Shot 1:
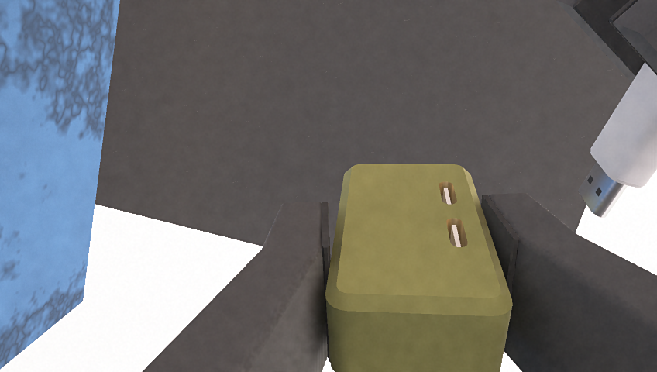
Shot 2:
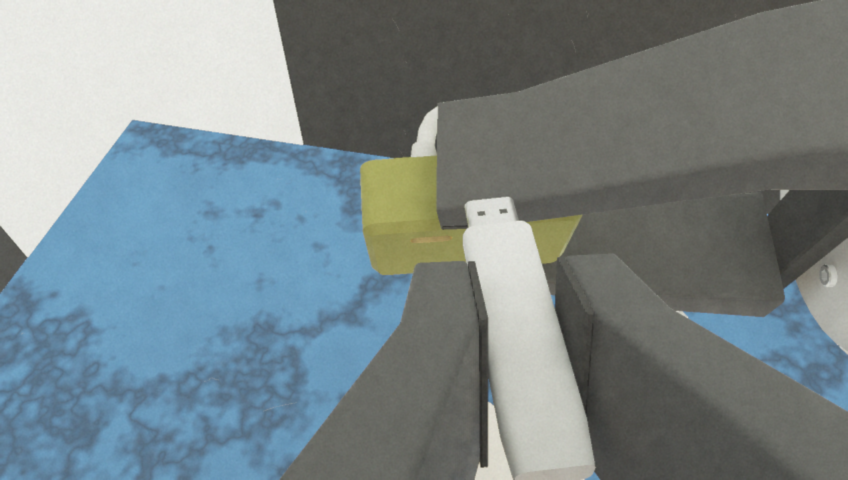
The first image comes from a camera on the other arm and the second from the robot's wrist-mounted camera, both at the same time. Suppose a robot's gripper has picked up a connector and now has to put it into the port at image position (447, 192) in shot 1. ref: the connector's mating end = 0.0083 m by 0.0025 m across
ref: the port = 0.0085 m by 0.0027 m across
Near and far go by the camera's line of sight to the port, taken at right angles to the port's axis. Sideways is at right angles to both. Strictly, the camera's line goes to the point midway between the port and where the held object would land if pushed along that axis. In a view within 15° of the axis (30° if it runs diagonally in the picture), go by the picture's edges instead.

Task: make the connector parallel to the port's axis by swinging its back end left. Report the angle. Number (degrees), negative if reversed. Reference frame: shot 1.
17
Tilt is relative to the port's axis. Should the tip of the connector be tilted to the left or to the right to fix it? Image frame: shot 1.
The tip should be tilted to the right.
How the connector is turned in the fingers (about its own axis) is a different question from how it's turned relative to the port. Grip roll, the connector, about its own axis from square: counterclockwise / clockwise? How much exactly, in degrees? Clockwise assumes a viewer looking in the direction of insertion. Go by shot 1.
1° counterclockwise
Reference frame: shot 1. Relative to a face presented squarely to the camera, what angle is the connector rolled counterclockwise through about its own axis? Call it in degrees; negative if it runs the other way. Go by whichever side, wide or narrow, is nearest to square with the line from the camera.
33
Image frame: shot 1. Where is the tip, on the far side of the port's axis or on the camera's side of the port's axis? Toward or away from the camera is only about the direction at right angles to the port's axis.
camera's side
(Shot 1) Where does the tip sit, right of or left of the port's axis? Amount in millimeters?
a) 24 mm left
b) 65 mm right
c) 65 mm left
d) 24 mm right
d
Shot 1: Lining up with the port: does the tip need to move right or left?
left
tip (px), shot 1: (590, 204)
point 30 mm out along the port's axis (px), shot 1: (461, 30)
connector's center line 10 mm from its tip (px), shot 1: (625, 152)
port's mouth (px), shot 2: (431, 239)
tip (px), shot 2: (488, 203)
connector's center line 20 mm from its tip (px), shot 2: (511, 299)
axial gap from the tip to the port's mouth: 3 mm
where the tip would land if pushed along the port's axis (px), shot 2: (486, 184)
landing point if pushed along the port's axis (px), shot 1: (586, 221)
